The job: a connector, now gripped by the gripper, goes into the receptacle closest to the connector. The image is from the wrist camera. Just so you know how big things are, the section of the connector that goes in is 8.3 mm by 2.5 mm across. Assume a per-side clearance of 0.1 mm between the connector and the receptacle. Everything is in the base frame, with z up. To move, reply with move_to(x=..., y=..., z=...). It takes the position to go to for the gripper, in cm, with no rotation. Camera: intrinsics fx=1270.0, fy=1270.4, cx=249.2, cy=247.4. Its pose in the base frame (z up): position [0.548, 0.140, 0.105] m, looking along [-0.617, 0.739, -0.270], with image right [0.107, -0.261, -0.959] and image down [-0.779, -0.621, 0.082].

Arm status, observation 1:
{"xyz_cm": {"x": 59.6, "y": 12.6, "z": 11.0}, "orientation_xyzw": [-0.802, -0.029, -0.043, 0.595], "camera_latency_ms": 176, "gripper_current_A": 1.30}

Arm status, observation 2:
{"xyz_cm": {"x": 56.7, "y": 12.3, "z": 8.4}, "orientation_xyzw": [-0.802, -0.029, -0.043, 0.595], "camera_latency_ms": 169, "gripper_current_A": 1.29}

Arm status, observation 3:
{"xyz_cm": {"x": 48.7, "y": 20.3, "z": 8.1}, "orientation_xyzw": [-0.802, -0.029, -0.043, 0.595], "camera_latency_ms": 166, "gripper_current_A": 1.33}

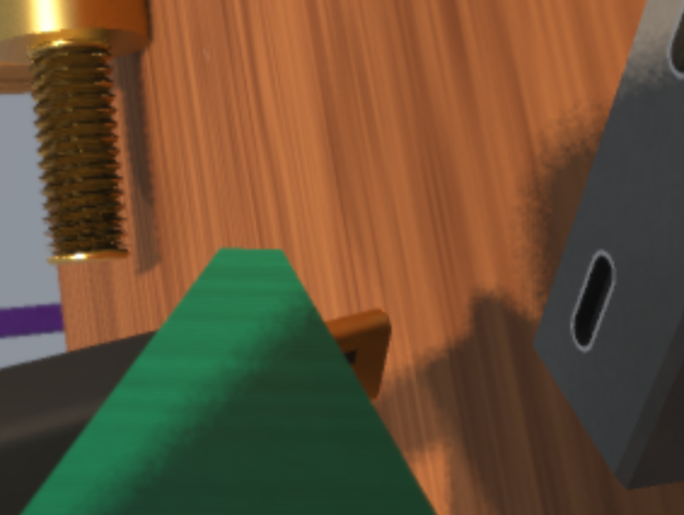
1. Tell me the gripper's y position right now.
20.3

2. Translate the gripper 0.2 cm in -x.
move_to(x=48.5, y=20.3, z=8.1)
